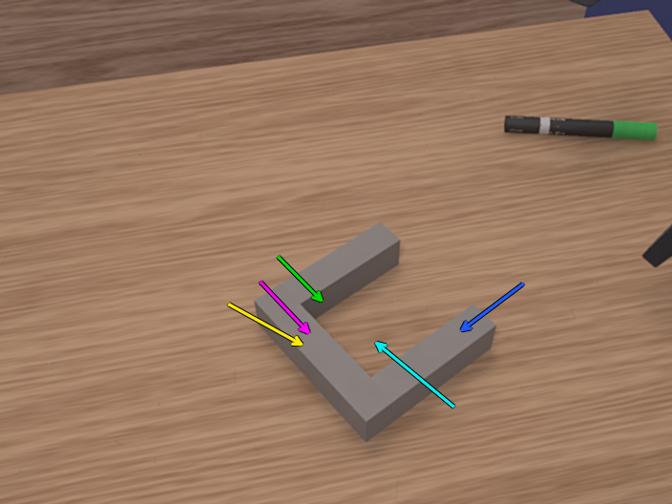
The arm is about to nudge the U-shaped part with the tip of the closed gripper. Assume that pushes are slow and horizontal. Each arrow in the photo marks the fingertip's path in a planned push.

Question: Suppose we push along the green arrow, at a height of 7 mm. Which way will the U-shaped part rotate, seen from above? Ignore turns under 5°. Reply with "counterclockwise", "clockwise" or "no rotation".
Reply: no rotation
